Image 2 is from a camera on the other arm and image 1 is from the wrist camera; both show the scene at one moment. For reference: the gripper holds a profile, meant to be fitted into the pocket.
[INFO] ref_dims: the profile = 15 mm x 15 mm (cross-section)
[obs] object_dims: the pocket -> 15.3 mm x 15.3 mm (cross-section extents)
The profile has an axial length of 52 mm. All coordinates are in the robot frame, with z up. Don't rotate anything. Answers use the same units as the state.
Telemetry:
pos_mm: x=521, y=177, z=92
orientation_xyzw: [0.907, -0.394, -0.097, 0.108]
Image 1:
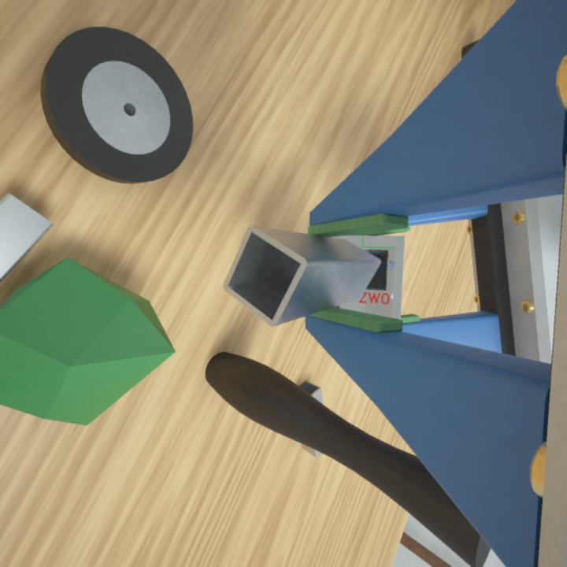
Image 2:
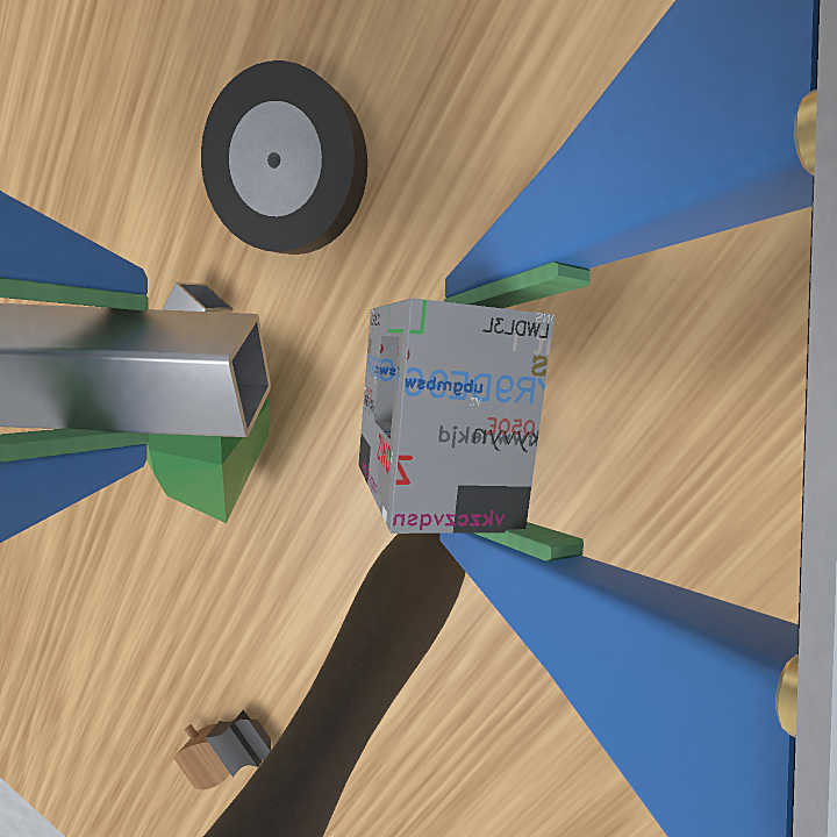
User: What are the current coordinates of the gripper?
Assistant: x=521, y=177, z=92
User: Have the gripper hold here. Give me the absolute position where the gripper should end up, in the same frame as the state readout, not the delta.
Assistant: x=521, y=177, z=92
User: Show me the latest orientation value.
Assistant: [0.907, -0.394, -0.097, 0.108]
